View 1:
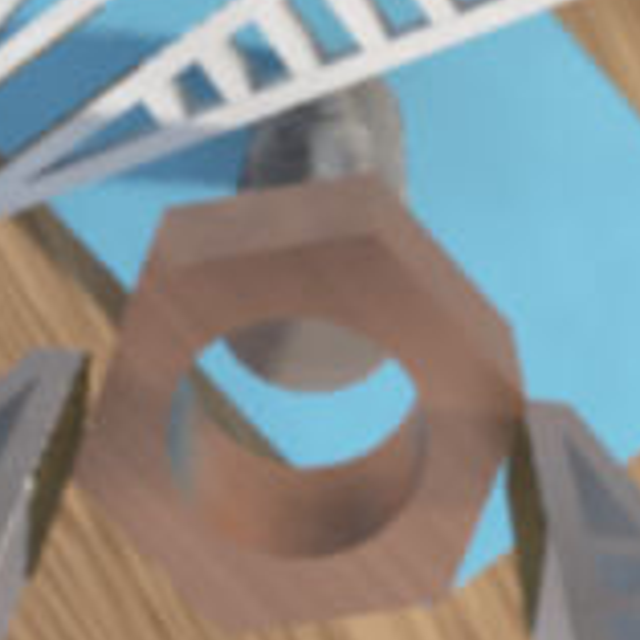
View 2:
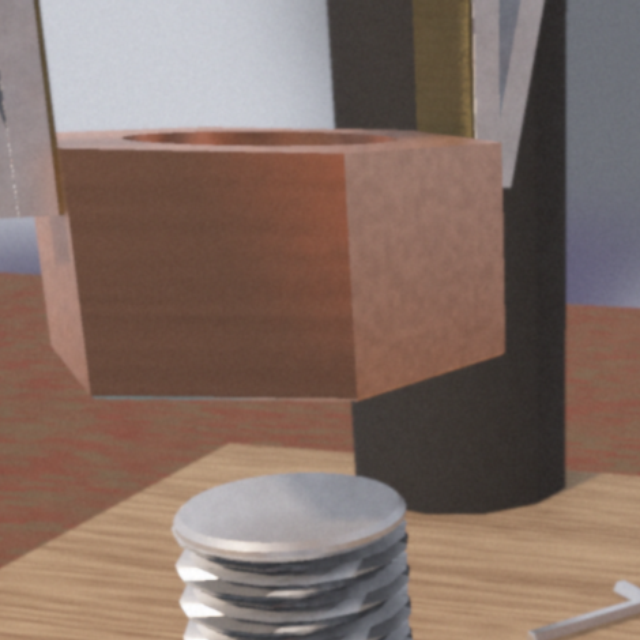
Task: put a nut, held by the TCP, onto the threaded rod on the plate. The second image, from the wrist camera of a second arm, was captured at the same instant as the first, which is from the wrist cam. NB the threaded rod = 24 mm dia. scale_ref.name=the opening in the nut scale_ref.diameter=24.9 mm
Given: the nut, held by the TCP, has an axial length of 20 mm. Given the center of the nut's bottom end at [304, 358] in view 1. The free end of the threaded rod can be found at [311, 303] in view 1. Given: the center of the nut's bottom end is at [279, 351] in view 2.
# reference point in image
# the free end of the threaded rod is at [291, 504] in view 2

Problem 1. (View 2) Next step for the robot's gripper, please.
It's lined up and straight, so slide it straight on.
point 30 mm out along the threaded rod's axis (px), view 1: [300, 411]
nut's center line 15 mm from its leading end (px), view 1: [298, 417]
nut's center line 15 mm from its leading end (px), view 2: [268, 196]
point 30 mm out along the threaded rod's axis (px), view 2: [270, 207]
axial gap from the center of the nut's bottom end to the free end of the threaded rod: 16 mm
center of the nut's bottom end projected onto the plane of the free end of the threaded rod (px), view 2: [291, 504]
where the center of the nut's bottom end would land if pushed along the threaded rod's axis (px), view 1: [310, 305]
